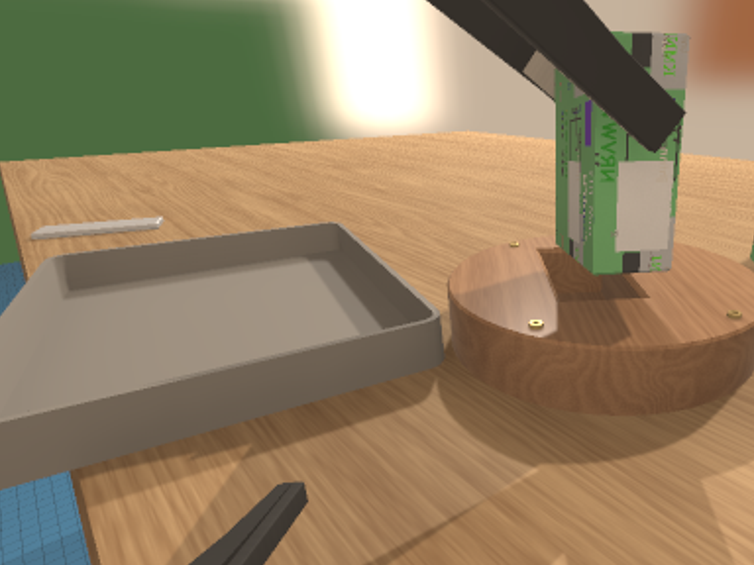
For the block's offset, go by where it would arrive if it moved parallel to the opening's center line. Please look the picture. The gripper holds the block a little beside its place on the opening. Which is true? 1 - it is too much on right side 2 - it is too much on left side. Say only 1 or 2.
1
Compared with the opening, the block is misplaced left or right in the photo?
Right
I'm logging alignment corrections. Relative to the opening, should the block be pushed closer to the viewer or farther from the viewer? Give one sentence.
It should be pushed farther from the viewer.
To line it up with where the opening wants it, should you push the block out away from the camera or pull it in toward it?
Push out
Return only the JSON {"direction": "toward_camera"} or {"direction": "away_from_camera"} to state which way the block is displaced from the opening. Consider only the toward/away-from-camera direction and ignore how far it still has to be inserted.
{"direction": "toward_camera"}
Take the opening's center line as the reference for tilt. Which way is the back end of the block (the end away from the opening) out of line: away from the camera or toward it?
Away from the camera
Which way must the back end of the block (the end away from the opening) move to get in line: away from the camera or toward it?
Toward it
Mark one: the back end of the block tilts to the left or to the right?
left
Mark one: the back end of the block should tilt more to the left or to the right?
right
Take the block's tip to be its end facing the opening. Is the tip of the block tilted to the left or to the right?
The tip is tilted to the right.
